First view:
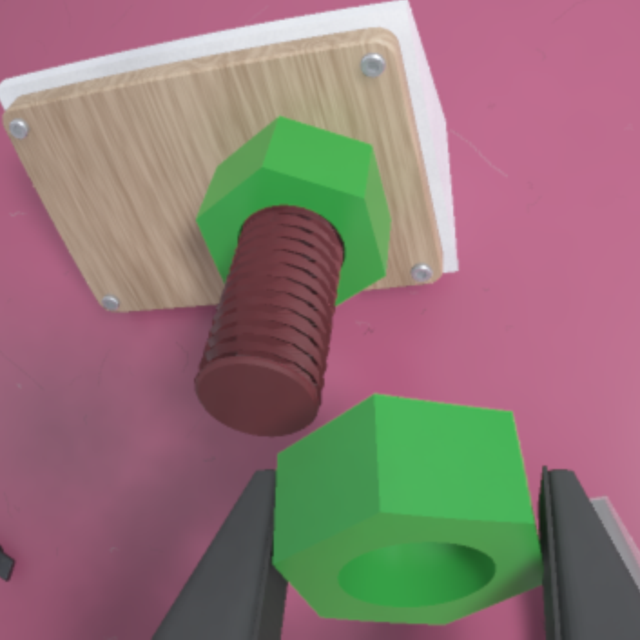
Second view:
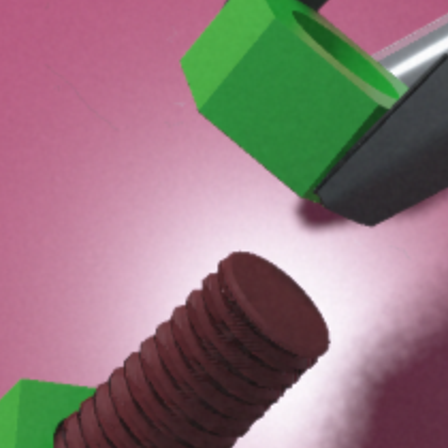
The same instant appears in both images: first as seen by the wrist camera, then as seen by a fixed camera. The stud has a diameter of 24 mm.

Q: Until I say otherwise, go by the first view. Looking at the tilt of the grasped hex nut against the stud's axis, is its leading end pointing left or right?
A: Left
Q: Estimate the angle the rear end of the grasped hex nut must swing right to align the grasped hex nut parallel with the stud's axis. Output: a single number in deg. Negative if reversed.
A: -6
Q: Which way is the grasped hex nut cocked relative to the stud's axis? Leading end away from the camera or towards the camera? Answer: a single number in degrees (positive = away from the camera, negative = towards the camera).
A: 1
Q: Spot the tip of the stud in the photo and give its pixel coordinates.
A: (255, 402)
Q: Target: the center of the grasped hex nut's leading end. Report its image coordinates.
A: (408, 469)
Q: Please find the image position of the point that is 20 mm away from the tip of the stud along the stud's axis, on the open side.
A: (236, 496)
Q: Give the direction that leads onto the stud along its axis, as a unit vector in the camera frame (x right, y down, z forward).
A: [0.02, -0.61, 0.79]
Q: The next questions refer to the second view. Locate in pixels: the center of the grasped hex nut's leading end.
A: (273, 141)
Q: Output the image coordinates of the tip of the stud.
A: (281, 299)
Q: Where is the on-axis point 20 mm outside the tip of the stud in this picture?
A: (363, 216)
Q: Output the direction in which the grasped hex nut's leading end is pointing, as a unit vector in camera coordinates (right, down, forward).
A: [-0.64, 0.77, 0.06]
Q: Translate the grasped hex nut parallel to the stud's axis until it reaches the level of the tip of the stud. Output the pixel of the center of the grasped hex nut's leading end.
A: (227, 190)
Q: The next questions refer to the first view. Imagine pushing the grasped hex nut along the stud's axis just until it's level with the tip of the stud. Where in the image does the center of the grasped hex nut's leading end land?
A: (410, 411)
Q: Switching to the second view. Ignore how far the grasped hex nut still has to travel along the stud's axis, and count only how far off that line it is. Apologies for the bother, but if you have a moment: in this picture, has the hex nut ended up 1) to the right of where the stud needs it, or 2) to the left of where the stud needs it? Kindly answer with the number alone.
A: 2
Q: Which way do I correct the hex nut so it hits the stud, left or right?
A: right
